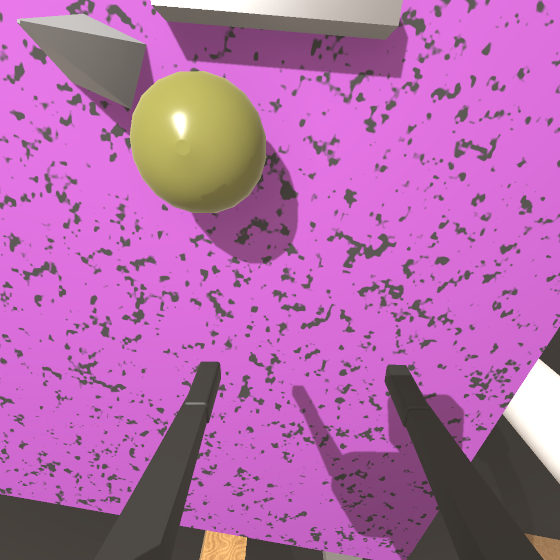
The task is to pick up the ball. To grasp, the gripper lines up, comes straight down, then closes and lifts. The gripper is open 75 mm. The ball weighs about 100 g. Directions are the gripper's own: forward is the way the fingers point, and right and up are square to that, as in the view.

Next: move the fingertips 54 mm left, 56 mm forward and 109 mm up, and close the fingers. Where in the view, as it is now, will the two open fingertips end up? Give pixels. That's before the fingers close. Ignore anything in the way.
[118, 115] and [270, 117]

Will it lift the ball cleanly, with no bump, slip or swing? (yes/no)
yes

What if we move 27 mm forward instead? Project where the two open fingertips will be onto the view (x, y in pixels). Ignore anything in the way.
[229, 339] and [371, 341]

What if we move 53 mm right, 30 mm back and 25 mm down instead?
[342, 471] and [531, 475]

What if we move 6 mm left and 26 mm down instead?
[211, 413] and [366, 416]

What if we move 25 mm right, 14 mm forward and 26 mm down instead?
[275, 394] and [418, 397]

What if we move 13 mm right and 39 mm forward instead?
[255, 326] and [388, 329]

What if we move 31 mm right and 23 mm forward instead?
[287, 343] and [431, 346]

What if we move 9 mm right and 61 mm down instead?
[243, 467] and [386, 470]

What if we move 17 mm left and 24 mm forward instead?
[196, 341] and [339, 344]
